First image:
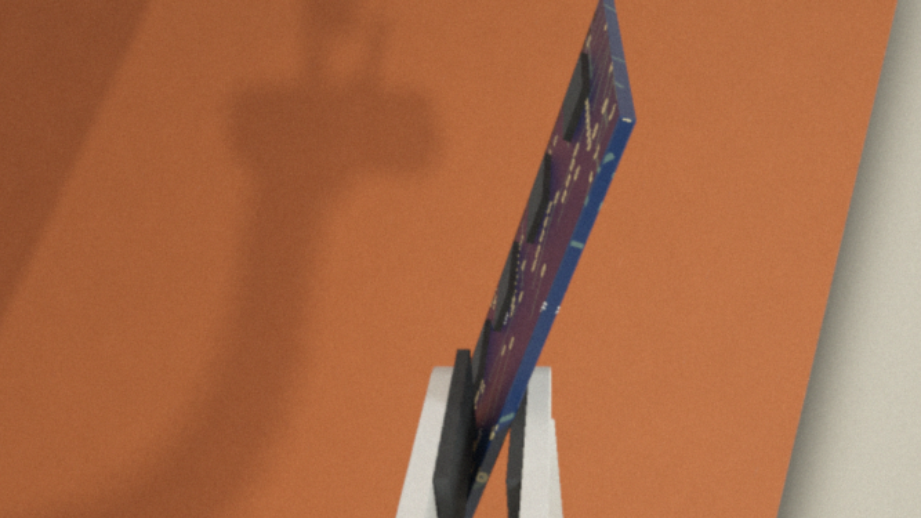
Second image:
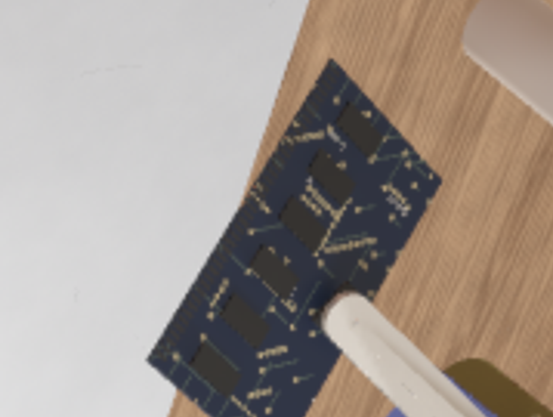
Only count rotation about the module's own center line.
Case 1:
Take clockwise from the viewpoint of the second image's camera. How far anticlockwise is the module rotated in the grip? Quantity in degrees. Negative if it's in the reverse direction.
20

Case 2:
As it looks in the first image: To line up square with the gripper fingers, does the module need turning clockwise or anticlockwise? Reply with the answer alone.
anticlockwise
